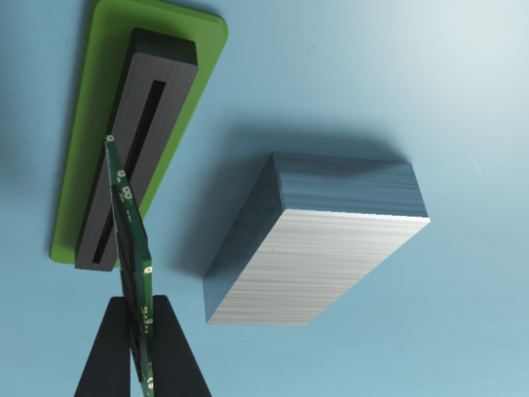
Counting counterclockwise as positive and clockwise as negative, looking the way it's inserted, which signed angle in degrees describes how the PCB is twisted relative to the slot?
14.8°

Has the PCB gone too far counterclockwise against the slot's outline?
Yes

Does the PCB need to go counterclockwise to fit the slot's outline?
No

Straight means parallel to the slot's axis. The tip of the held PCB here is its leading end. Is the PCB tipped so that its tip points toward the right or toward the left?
Its tip points toward the left.

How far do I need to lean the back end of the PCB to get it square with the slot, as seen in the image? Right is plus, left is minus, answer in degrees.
-11.7°

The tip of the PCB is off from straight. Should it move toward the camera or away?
toward

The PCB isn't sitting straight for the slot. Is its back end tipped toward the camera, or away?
Toward

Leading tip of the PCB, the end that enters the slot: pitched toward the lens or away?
Away
